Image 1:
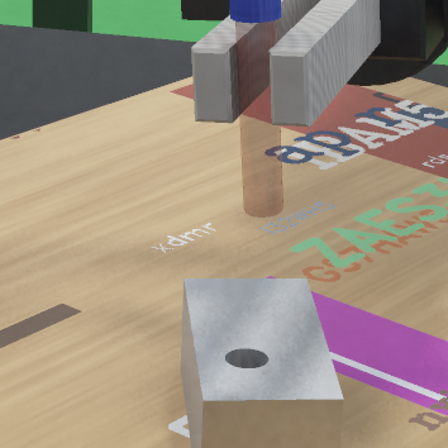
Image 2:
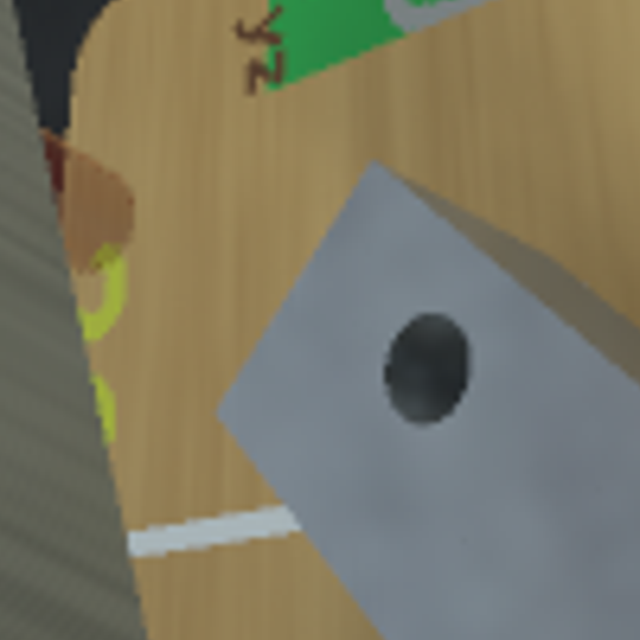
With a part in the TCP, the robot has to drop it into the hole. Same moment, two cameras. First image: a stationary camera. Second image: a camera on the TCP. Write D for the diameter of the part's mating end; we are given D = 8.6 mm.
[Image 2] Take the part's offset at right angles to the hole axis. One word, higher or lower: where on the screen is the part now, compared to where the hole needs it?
lower
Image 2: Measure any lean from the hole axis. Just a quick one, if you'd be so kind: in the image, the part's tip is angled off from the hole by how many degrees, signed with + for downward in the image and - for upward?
+4°
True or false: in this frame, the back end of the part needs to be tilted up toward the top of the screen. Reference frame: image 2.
False
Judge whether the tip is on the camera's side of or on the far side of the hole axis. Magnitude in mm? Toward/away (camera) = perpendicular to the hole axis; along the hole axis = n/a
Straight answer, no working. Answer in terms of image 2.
far side, 0.5 mm
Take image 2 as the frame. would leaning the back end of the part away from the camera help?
yes
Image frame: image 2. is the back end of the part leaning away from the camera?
no
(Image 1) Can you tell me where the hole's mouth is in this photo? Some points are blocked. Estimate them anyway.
(246, 358)
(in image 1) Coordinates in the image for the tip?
(263, 211)
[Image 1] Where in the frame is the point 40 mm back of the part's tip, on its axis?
(256, 31)
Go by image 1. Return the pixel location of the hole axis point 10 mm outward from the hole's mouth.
(249, 317)
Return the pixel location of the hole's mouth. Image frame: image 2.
(427, 368)
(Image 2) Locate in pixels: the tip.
(101, 226)
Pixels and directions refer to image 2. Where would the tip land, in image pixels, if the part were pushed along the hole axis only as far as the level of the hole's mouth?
(415, 386)
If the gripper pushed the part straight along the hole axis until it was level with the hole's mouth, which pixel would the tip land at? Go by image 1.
(255, 358)
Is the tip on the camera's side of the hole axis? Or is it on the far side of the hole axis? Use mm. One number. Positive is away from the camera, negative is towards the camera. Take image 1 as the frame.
0.2
